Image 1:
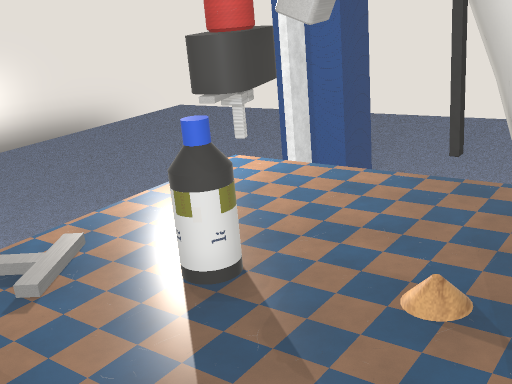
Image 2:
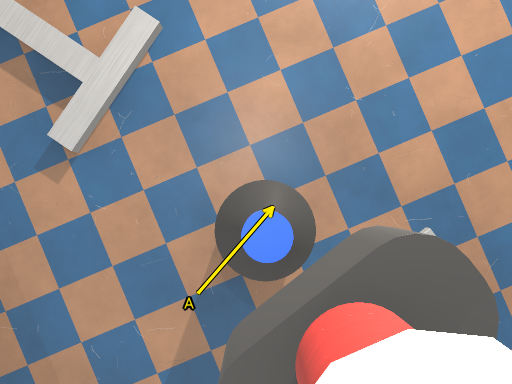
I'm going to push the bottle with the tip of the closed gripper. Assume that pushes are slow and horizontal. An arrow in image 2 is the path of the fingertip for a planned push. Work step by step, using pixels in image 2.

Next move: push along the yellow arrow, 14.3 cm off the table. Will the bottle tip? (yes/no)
Center of mass: (263, 226)
Path: (198, 292) to (272, 207)
The push is 14.3 cm up, and the edge of the base is 3.3 cm past the center of mass.
Tipping takes table friction over about 0.2, and most tables have more.
Answer: yes
